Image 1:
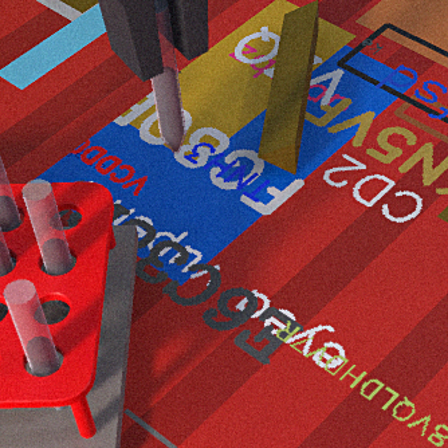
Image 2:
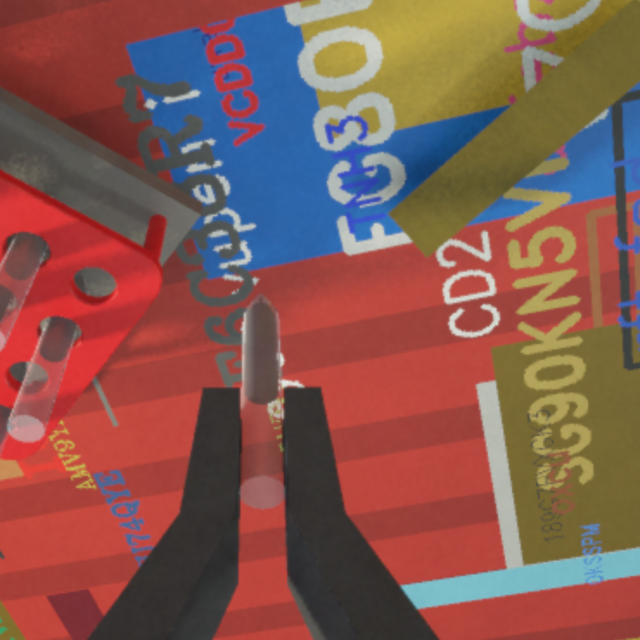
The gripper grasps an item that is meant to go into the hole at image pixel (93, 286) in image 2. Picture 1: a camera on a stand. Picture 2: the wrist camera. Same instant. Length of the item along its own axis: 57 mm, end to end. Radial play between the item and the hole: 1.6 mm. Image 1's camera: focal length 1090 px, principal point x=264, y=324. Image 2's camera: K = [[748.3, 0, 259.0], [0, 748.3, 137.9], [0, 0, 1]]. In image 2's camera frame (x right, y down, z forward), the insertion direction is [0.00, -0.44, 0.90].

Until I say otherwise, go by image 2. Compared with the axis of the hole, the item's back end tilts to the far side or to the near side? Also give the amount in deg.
Near side, 1°
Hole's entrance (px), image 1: x=64, y=216
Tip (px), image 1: x=176, y=151
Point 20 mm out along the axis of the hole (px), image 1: x=52, y=171
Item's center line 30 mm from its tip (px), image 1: x=165, y=79
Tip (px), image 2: x=261, y=297
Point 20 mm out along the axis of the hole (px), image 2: x=76, y=340
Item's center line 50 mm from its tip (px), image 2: x=262, y=459
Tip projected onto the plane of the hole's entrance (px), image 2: x=261, y=287
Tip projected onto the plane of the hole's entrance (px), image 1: x=177, y=160
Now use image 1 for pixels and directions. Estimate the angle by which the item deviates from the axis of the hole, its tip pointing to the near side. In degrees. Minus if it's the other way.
1
